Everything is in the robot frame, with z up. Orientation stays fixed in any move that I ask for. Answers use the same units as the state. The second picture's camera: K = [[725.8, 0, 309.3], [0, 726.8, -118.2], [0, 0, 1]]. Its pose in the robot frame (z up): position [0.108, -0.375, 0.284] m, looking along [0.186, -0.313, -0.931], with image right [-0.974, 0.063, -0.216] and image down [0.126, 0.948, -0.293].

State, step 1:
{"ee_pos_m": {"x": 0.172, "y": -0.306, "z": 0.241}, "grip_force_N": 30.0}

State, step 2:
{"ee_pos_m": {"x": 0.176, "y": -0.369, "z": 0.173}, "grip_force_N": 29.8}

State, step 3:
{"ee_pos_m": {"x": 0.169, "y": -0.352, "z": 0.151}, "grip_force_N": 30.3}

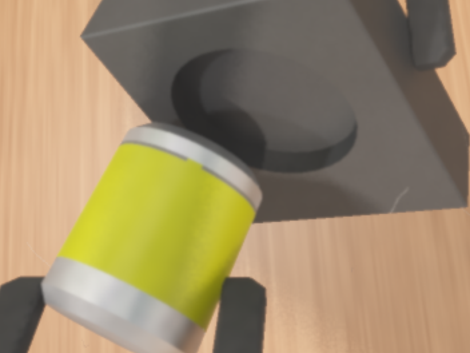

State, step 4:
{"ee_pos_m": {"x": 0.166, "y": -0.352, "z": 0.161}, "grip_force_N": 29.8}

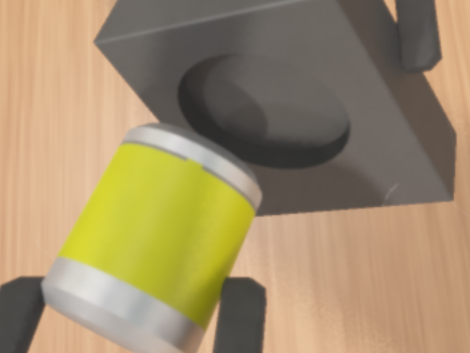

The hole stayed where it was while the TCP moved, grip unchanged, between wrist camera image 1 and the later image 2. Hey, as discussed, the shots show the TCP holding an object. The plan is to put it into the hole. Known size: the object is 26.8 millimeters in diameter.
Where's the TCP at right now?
{"x": 0.166, "y": -0.352, "z": 0.161}

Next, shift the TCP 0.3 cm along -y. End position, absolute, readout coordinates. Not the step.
{"x": 0.166, "y": -0.355, "z": 0.161}

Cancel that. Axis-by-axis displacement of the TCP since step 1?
{"x": -0.006, "y": -0.046, "z": -0.080}
